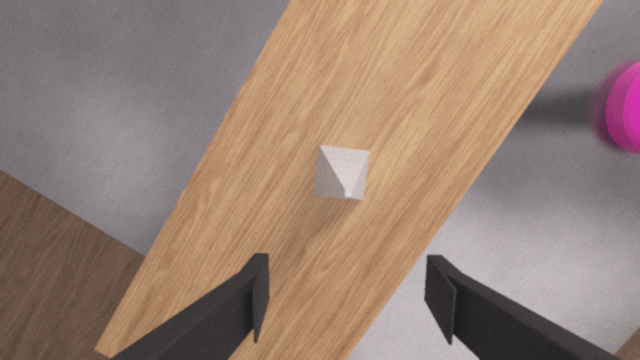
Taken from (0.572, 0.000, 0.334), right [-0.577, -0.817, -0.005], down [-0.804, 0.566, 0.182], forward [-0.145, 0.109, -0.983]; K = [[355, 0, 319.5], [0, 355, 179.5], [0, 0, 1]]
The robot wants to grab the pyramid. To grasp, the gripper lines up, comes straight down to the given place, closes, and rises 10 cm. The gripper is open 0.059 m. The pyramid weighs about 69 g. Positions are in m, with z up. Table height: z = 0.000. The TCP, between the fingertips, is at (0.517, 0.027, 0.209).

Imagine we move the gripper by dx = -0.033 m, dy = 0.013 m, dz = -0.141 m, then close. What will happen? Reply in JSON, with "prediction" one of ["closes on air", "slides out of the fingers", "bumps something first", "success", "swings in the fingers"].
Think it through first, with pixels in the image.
Open fingertips: (307, 236) and (382, 237)
Their height above the table: 0.068 m
Way in: clear.
Between the pads: nothing. They close 0.022 m to the side of it.
Answer: {"prediction": "closes on air"}

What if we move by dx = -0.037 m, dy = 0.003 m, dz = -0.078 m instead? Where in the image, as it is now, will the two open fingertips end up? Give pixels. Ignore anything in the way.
(319, 268) and (416, 269)

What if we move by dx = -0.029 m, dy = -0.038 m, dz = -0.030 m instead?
(383, 251) and (511, 252)

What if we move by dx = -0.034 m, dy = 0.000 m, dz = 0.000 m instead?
(320, 342) and (471, 343)

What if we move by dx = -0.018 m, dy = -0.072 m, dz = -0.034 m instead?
(428, 189) and (557, 189)

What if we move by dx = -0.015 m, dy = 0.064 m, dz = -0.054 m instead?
(207, 314) and (313, 315)

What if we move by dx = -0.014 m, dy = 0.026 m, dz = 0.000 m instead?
(237, 338) and (387, 339)

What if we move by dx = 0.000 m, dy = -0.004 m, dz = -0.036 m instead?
(287, 237) and (410, 238)

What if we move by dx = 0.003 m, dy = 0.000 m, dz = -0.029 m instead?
(274, 242) and (403, 243)
